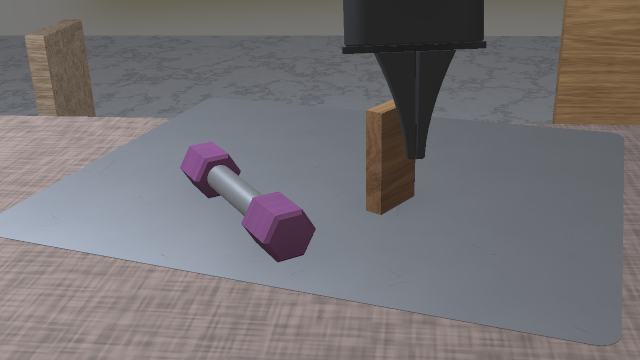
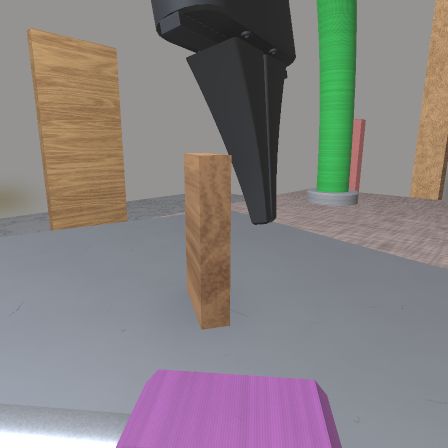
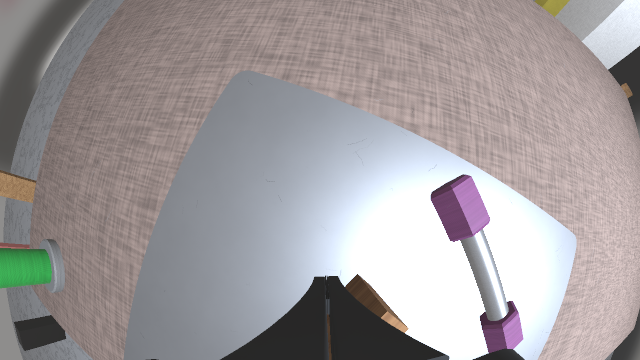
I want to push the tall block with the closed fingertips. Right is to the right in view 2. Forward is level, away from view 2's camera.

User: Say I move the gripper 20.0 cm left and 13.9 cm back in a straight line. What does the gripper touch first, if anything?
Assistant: The tall block
